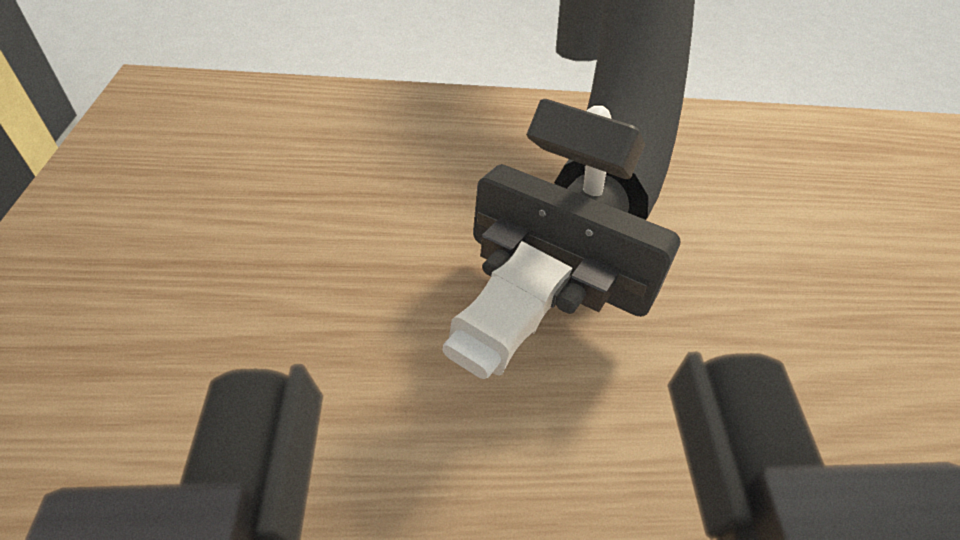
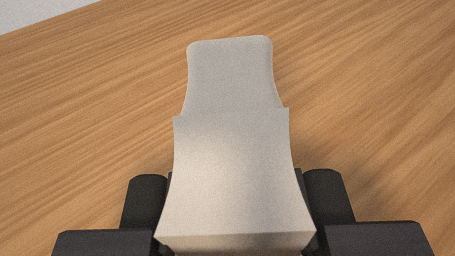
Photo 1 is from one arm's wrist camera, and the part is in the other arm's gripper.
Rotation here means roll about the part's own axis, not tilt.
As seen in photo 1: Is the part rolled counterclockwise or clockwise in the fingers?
clockwise
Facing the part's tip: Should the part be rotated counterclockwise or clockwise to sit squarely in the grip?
counterclockwise
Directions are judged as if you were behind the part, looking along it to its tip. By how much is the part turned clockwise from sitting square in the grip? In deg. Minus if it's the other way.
-4
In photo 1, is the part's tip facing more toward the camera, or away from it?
toward
